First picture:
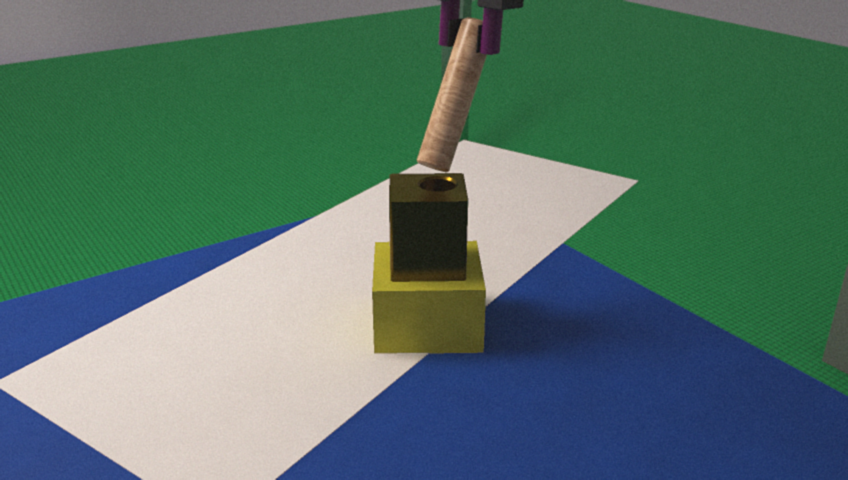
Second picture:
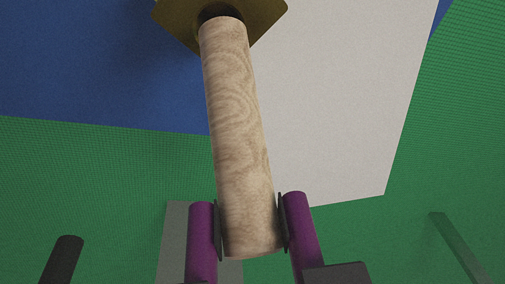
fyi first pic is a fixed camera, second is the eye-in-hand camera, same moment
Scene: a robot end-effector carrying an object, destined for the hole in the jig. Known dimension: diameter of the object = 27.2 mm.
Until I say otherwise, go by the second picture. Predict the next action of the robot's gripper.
Swing the object's rear end 5° to the left and 32° toward the viewer, pivoting on its tip. Move the object 1.7 mm to the left and 4.2 mm away from the viewer. Then push it straight in.

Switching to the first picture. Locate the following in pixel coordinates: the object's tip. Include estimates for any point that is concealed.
(432, 167)

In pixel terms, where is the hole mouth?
(437, 183)

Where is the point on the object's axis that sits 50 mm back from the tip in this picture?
(452, 107)

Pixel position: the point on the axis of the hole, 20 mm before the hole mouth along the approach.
(437, 160)

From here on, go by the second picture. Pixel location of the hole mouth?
(219, 29)

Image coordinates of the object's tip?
(222, 31)

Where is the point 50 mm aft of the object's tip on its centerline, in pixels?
(234, 112)

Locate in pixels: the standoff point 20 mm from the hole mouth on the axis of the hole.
(219, 42)

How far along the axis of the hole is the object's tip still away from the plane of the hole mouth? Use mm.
14.5 mm

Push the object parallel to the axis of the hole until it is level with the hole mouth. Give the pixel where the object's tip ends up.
(221, 22)

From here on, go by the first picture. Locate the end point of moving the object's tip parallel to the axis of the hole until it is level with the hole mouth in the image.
(432, 184)

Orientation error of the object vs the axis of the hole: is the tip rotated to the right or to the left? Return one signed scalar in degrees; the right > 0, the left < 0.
-18

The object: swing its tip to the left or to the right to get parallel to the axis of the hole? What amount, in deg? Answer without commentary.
right, 18°
